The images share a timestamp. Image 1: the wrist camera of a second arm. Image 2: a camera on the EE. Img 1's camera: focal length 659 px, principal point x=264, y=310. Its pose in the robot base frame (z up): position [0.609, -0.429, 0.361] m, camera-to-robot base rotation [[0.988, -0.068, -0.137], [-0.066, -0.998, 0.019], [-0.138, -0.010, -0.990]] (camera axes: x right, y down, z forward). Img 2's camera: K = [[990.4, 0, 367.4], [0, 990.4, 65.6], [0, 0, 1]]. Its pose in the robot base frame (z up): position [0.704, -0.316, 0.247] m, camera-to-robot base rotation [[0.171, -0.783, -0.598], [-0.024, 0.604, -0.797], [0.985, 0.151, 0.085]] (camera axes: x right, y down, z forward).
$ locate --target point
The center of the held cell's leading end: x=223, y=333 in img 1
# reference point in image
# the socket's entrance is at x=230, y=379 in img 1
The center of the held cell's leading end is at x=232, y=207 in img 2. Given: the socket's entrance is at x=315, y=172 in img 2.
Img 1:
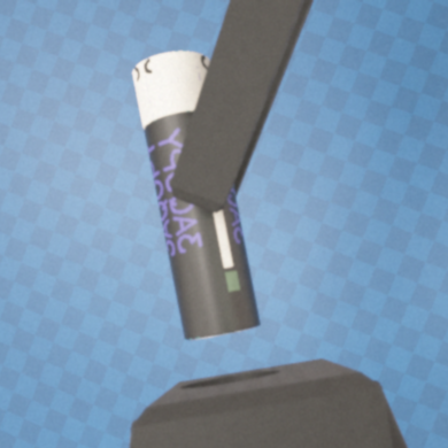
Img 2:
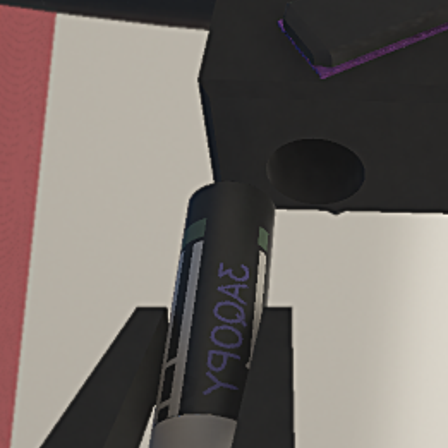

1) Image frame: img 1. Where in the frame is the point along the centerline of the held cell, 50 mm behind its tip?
x=171, y=66

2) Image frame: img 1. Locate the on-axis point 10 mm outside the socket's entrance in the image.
x=220, y=318

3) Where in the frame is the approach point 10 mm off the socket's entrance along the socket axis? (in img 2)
x=311, y=219

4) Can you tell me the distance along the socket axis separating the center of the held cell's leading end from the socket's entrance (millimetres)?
7.5 mm

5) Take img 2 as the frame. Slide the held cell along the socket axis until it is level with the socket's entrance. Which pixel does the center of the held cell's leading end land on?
x=238, y=172

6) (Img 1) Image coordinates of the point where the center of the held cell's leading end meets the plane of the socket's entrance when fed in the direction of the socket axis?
x=229, y=374

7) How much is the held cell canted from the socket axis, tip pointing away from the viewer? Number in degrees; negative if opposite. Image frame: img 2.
-1.5

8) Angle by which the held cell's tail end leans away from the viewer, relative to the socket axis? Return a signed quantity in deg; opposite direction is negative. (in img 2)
1.5

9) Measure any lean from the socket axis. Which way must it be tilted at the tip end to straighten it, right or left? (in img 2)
right

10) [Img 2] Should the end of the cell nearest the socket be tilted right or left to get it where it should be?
right

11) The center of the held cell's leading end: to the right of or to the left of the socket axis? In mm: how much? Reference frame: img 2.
Left, 13.0 mm

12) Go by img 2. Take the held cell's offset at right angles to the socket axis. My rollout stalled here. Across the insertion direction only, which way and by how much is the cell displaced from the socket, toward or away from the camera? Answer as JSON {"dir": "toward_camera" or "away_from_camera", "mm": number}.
{"dir": "away_from_camera", "mm": 2.4}

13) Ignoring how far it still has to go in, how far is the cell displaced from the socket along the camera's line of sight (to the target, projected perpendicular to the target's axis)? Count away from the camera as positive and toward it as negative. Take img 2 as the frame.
+2.4 mm

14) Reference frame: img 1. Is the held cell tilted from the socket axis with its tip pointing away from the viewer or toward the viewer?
Away

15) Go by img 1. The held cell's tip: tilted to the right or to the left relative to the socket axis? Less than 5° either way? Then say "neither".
neither
